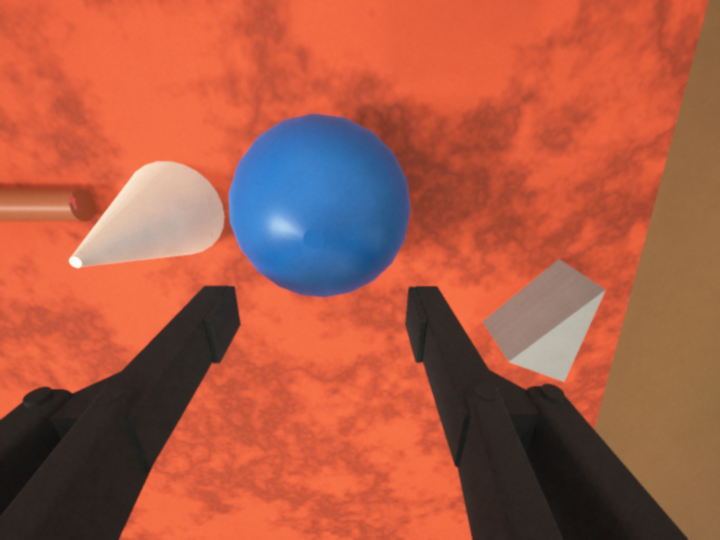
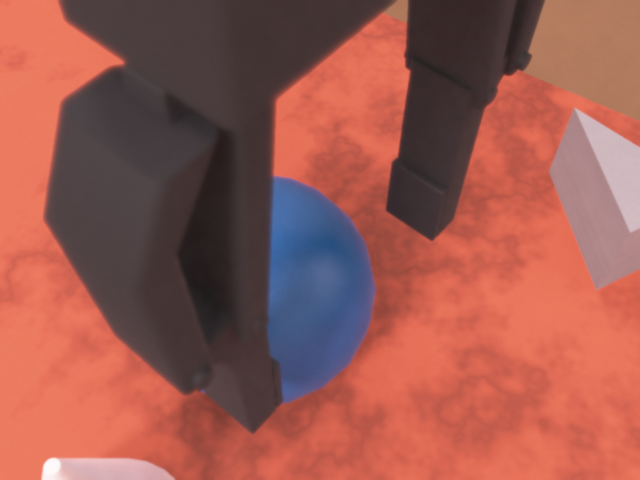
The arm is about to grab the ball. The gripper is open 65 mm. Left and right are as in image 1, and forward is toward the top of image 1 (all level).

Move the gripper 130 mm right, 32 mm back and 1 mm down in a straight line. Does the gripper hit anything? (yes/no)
no
